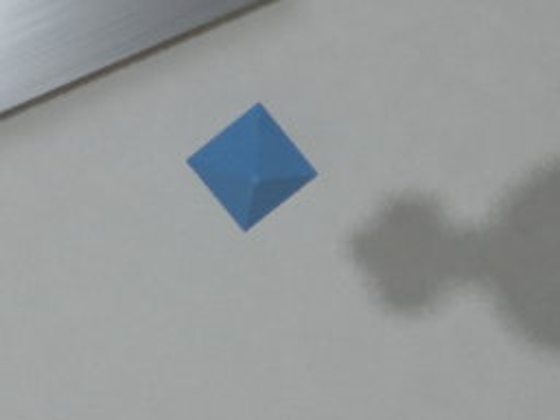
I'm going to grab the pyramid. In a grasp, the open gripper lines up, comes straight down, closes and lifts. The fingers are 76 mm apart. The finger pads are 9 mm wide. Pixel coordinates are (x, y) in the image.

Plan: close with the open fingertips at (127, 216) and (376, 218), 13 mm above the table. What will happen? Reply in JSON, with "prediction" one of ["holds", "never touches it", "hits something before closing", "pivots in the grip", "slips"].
{"prediction": "never touches it"}
